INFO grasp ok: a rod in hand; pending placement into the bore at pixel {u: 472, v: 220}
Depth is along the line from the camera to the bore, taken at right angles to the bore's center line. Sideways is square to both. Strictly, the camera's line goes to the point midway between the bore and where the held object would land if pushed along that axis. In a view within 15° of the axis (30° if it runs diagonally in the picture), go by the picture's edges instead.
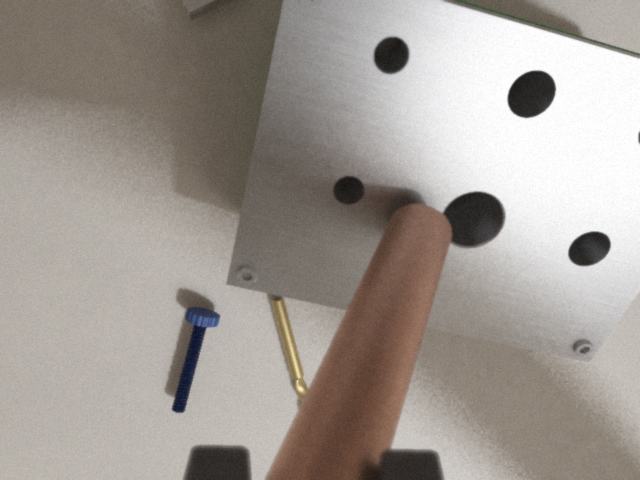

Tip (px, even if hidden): x=421, y=227
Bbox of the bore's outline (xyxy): [441, 192, 504, 246]
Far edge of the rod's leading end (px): x=429, y=247
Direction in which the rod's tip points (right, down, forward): [0.35, -0.54, 0.76]
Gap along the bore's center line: 4 mm
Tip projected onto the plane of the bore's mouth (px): x=418, y=220
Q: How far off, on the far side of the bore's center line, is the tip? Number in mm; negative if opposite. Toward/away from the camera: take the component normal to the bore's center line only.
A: -7
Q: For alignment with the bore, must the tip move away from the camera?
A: Yes
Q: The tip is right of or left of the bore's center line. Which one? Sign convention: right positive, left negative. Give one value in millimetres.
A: -13
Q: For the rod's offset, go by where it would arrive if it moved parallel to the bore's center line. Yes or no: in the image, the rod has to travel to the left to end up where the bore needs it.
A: No
